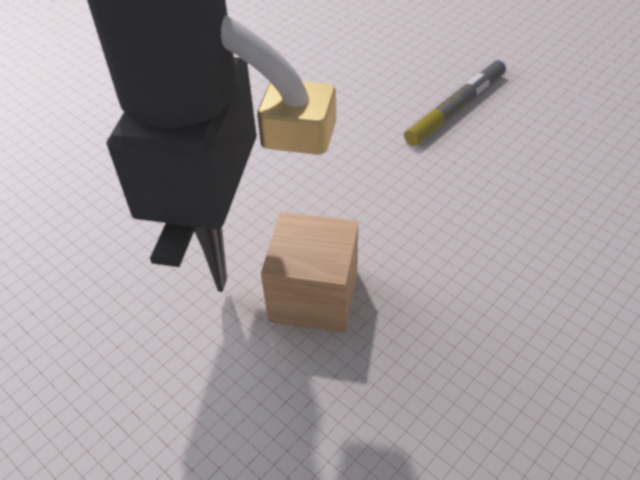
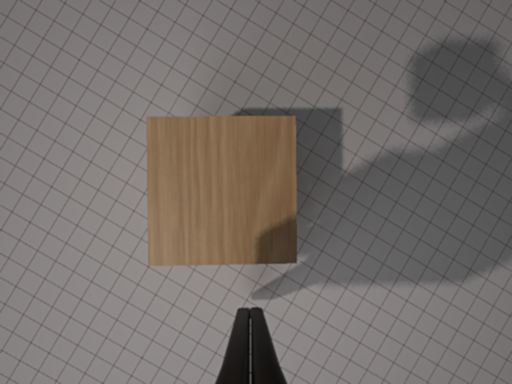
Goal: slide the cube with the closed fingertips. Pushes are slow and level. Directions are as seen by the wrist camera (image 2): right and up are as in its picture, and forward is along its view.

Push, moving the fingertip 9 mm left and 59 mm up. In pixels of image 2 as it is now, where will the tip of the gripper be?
(233, 202)

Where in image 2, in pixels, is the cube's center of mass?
(227, 190)

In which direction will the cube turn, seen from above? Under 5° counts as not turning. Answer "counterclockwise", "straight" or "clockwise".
straight
